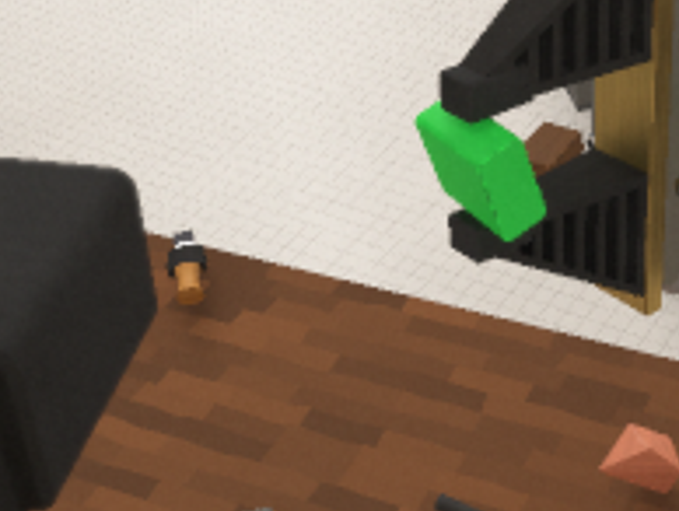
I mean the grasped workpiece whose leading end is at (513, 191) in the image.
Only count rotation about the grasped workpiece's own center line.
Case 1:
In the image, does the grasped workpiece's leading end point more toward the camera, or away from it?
toward
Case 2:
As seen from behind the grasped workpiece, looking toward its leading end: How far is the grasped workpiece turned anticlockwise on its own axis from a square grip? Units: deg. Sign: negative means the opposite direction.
-19
